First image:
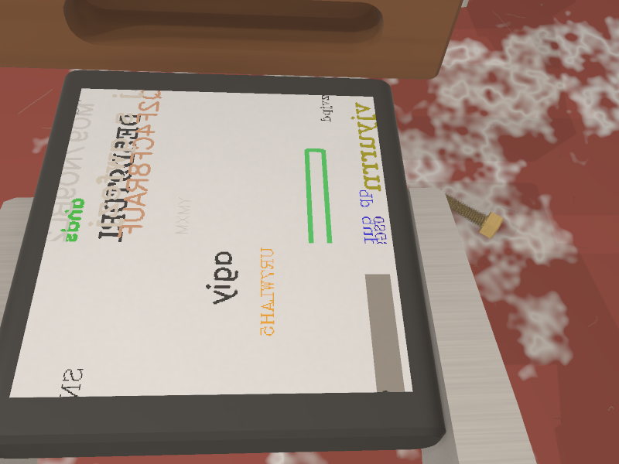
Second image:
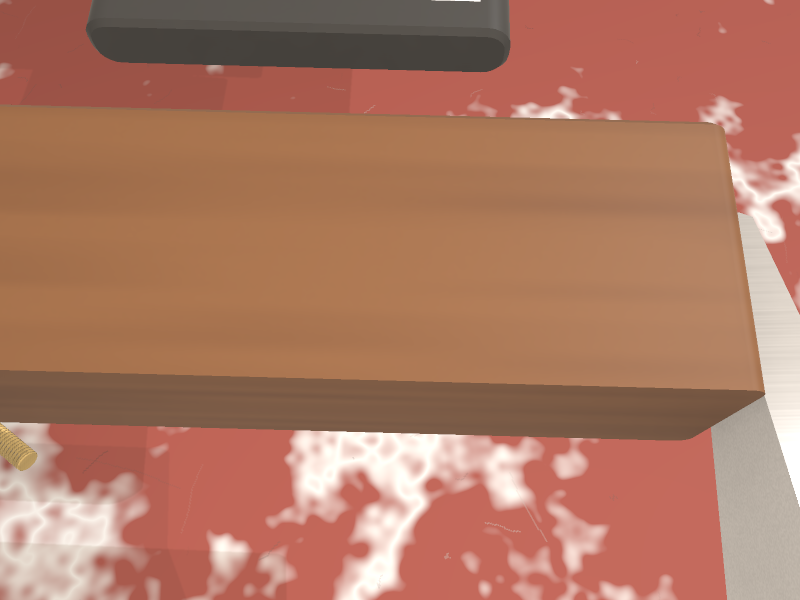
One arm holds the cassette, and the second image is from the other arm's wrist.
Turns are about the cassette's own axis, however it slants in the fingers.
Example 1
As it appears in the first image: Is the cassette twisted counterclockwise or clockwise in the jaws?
clockwise
